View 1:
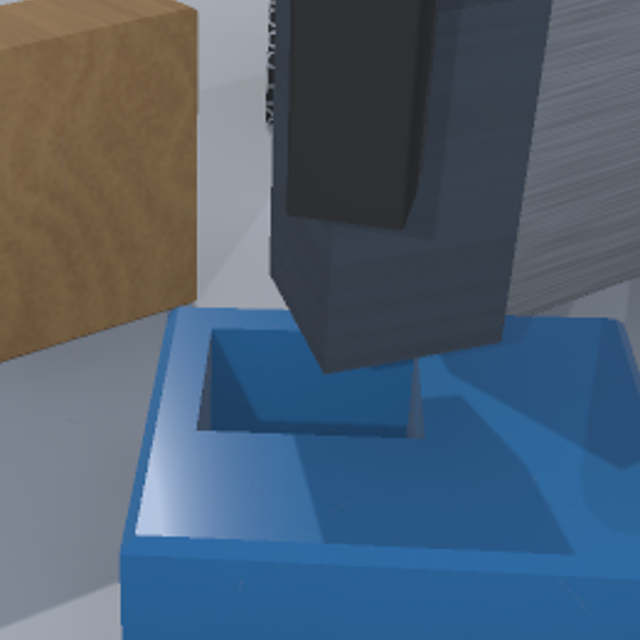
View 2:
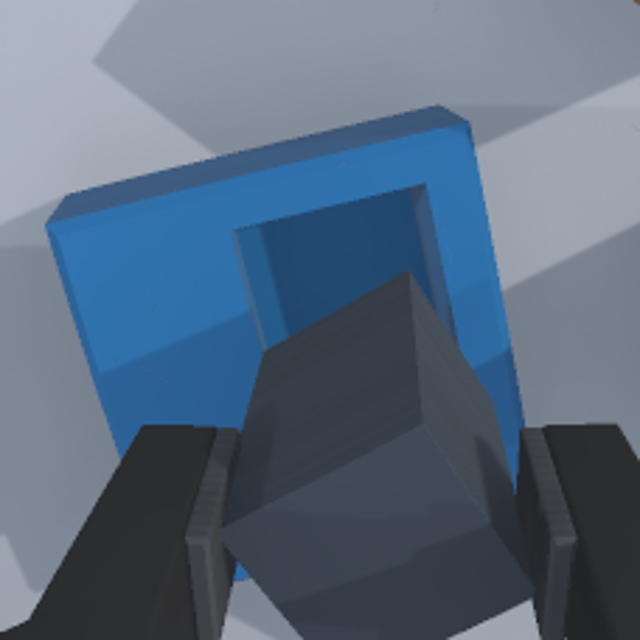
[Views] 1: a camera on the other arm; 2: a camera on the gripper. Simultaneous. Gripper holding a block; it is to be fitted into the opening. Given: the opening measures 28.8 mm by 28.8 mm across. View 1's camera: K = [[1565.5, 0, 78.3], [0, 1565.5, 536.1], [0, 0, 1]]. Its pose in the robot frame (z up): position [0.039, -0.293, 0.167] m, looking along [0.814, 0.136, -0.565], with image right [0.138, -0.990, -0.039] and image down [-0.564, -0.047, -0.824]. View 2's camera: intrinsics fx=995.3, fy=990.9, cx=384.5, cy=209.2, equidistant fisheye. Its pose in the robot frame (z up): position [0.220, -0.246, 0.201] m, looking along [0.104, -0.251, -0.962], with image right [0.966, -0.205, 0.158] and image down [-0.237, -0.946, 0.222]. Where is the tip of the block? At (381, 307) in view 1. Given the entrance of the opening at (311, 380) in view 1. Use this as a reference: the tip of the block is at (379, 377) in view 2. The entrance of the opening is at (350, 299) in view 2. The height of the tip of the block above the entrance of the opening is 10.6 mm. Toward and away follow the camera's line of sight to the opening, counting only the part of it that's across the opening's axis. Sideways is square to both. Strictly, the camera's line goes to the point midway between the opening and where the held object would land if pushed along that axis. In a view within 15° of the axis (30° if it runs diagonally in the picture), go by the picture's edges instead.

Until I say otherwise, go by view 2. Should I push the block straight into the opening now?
No. Swing the block's rear end 9 deg right, pivoting on its tip. Turn it 19 deg clockwise, as seen from its rear end. Move the block 8.6 mm towards the camera. Then push it straight in.

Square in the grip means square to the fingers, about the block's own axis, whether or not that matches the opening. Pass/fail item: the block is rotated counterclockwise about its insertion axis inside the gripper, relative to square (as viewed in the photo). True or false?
True
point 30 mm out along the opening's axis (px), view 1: (322, 166)
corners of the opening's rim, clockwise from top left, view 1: (211, 328), (416, 334), (424, 439), (196, 430)
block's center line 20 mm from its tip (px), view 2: (379, 445)
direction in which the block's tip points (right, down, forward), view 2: [-0.01, -0.25, 0.97]
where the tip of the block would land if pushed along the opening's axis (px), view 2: (368, 350)
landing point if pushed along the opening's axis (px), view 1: (375, 378)
